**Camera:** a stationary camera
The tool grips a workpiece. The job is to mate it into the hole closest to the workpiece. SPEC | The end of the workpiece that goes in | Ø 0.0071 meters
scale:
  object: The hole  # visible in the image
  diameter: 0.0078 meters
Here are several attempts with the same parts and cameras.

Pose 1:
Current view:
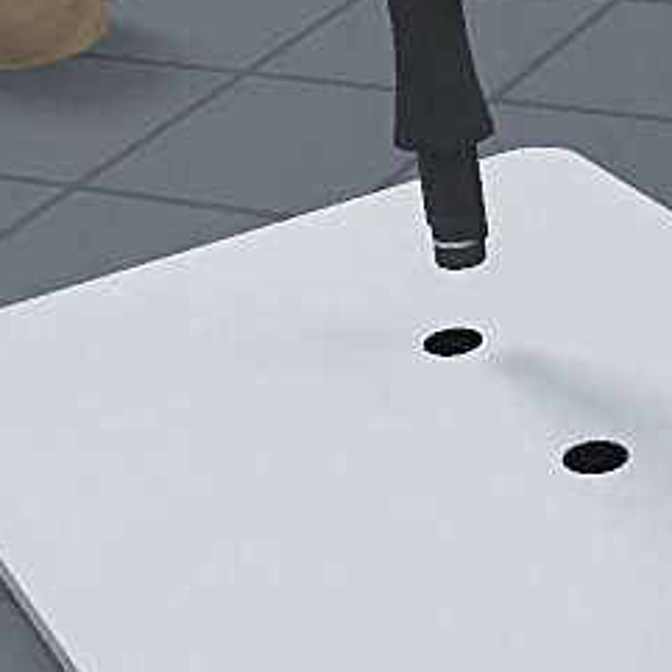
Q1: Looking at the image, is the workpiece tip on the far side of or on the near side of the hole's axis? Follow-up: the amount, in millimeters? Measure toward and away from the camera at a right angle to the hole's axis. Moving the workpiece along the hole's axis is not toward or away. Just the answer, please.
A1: 0.9 mm to the far side
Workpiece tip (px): (461, 260)

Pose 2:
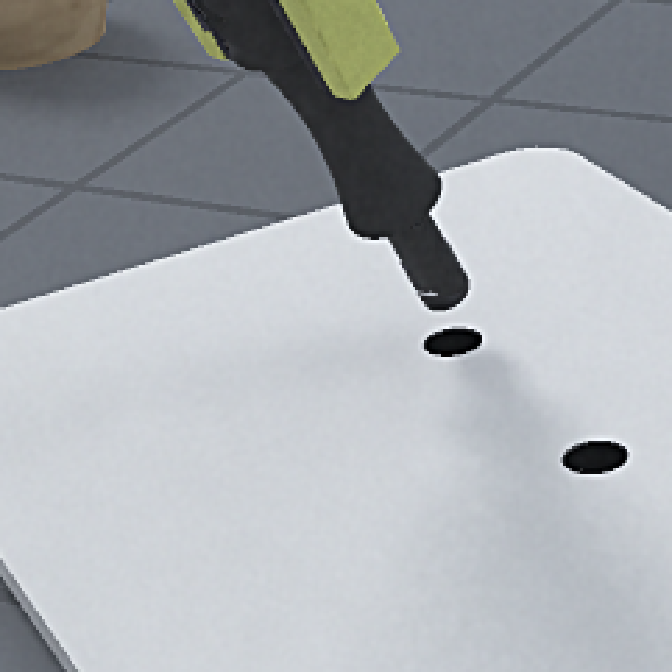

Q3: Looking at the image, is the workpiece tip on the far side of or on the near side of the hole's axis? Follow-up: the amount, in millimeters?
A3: 0.1 mm to the far side
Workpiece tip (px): (447, 292)

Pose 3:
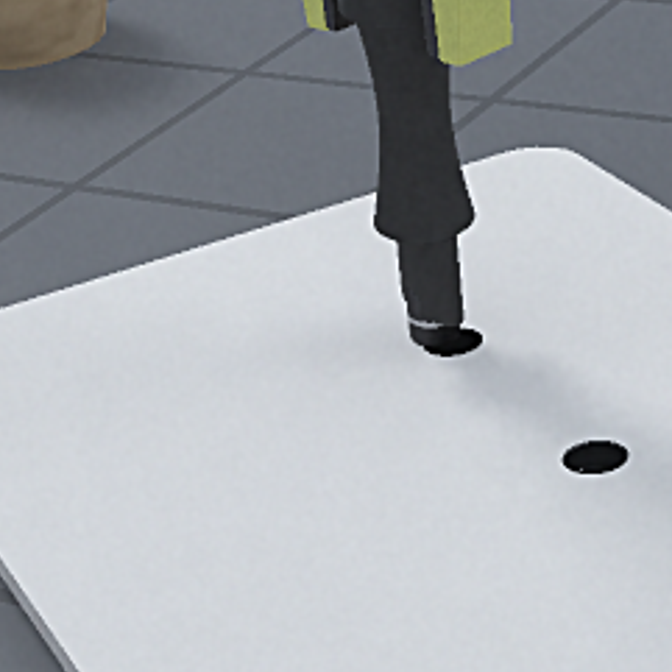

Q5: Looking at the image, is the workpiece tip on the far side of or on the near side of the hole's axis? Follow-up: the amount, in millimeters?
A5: 2.1 mm to the far side
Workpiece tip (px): (435, 334)

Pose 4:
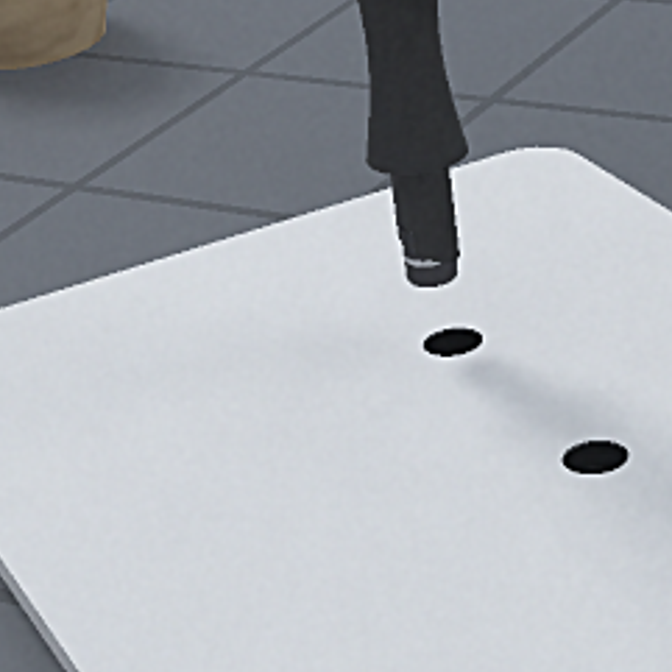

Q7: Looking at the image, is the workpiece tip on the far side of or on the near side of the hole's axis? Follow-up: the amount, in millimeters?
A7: 0.4 mm to the near side
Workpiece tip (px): (432, 276)

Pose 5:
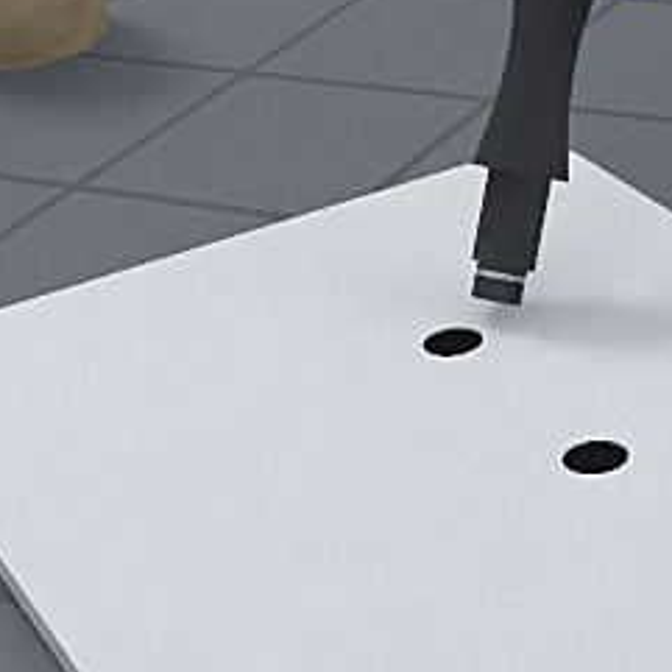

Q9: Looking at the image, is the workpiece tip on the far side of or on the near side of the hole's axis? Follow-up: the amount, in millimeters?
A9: 6.5 mm to the far side
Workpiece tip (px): (495, 301)

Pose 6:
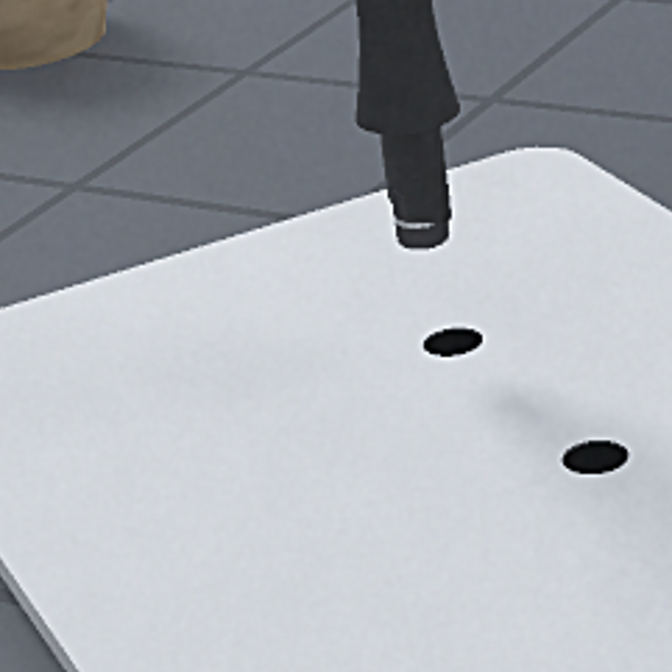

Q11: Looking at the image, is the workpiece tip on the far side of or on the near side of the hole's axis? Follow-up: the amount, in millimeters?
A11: 4.1 mm to the near side
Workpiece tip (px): (423, 238)

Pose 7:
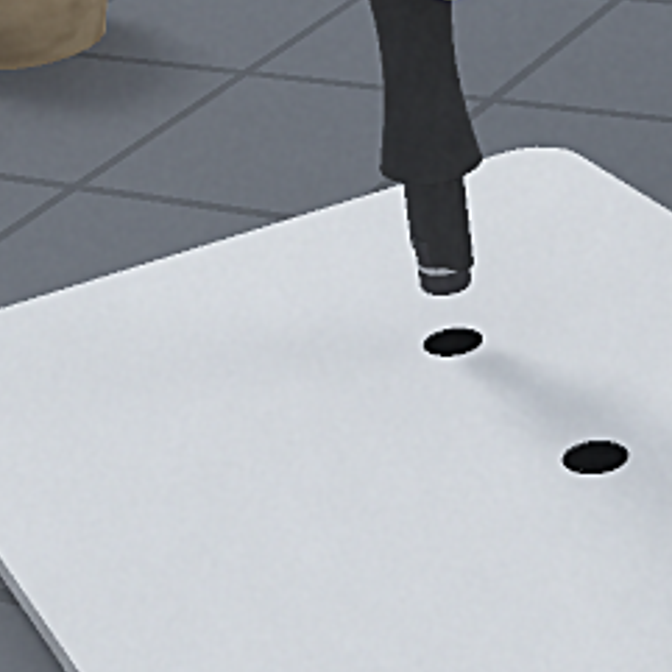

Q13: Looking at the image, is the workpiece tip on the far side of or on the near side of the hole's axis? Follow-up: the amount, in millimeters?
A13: 0.0 mm
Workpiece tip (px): (445, 284)

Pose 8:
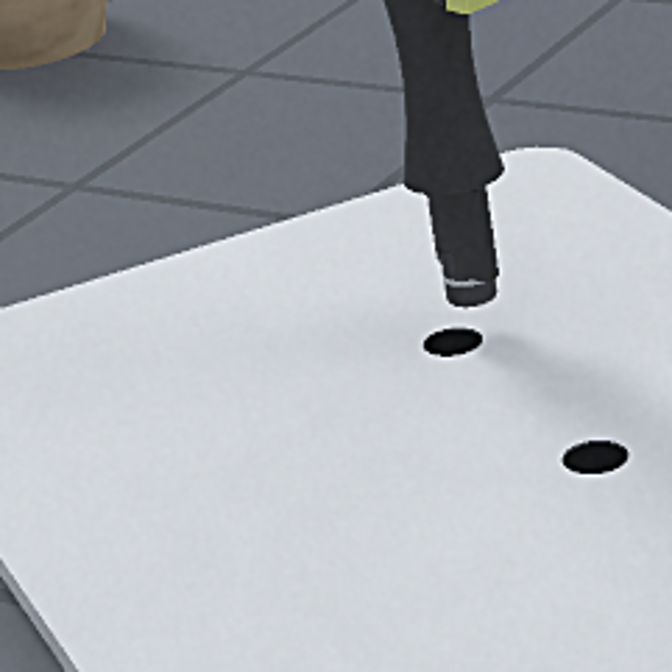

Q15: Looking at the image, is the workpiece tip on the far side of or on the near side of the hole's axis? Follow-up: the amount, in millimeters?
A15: 1.8 mm to the far side
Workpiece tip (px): (472, 296)
